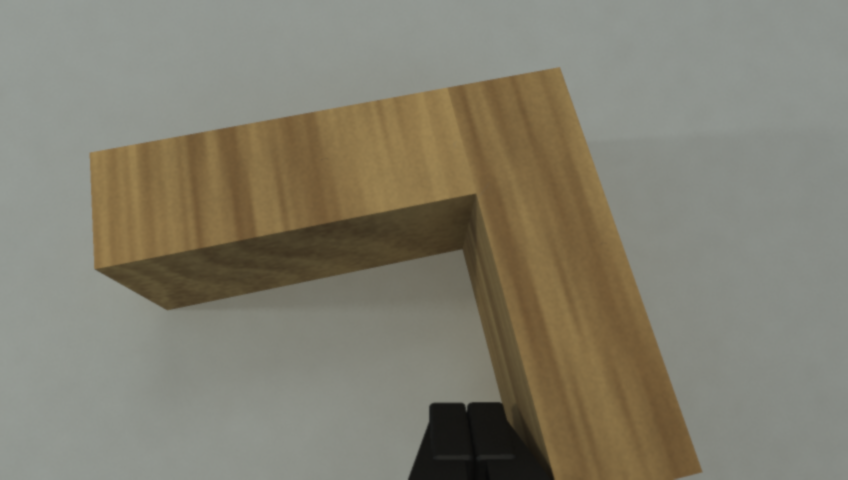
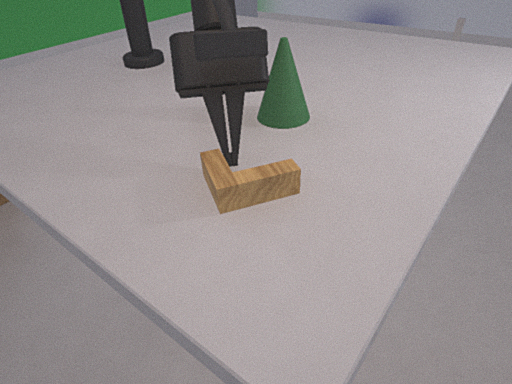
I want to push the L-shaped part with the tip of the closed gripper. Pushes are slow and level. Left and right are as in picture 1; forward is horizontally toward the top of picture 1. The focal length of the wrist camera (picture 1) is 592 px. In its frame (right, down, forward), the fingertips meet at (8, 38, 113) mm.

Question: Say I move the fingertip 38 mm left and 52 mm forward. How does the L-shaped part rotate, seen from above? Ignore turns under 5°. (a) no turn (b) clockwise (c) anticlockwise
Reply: b
